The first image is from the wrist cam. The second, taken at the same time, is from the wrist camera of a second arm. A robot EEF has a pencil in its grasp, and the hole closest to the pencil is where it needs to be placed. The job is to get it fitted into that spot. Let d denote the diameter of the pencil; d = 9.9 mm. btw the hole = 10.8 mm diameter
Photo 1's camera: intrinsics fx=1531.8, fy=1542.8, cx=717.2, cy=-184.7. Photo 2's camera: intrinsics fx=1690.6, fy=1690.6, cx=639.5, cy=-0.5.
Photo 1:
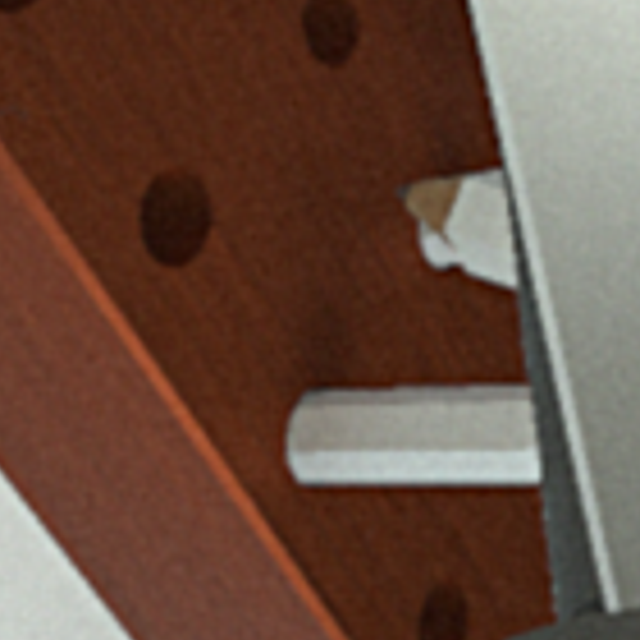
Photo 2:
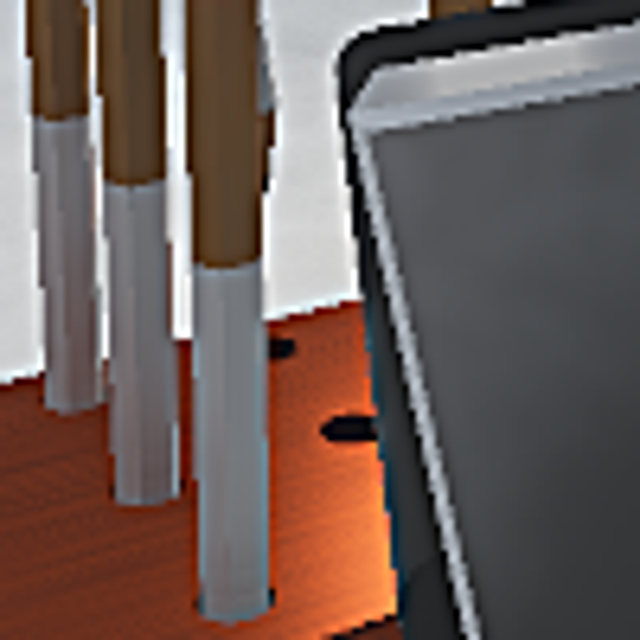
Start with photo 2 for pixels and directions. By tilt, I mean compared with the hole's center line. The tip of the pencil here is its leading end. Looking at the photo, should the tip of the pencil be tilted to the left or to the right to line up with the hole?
To the left.
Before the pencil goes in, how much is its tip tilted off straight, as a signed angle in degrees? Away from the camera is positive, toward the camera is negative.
-19.9°
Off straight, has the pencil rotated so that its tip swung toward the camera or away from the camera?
Toward the camera
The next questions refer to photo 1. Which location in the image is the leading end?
x=398, y=191
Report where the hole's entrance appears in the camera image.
x=176, y=216
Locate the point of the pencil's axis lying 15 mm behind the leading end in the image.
x=490, y=219
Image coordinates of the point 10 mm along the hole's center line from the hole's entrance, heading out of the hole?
x=246, y=210
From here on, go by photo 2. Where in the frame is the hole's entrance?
x=268, y=349
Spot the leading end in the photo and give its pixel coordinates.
x=265, y=196
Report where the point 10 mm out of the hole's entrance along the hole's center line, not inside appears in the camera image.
x=267, y=298
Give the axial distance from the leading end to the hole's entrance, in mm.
29.6 mm
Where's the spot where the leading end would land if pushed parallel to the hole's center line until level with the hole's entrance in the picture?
x=268, y=351
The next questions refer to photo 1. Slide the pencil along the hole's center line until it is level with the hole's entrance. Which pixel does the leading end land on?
x=182, y=213
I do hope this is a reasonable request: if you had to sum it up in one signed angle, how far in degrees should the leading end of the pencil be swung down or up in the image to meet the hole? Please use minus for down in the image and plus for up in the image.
-13.2°
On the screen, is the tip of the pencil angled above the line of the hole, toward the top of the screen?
Yes
